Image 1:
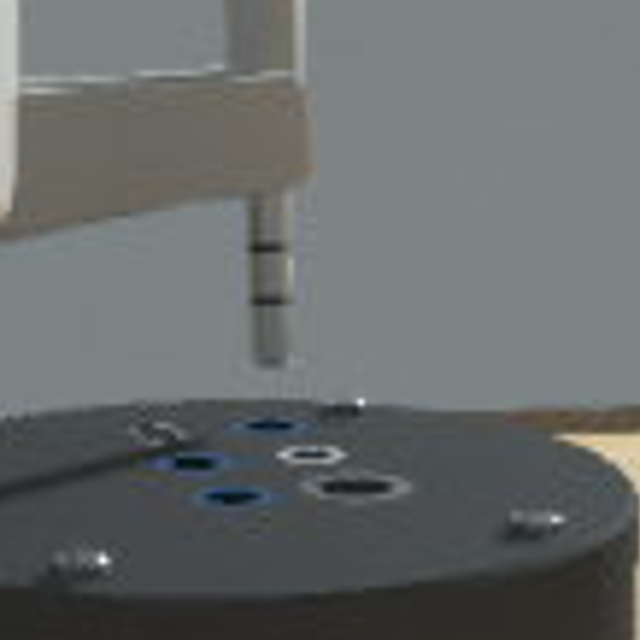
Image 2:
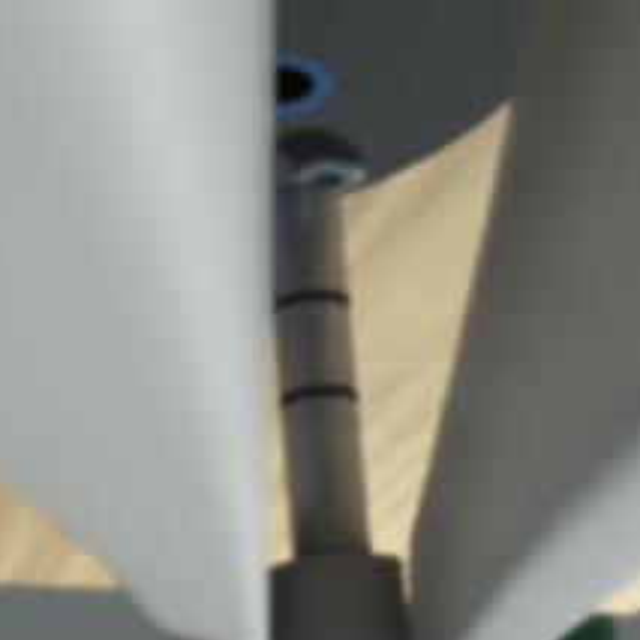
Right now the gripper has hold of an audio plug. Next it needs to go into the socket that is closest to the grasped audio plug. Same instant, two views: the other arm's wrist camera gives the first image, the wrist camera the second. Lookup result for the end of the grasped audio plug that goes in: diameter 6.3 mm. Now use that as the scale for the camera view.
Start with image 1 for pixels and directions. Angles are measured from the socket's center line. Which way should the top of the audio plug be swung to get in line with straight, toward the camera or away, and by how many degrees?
Toward the camera, 4.4°

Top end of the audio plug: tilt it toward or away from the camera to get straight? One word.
toward

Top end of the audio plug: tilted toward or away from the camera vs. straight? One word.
away

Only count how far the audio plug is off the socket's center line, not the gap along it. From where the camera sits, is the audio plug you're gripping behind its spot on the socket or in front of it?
Behind

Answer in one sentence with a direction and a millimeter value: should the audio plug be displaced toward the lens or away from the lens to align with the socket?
It should be displaced 3 mm toward the lens.

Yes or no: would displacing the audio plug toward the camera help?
Yes
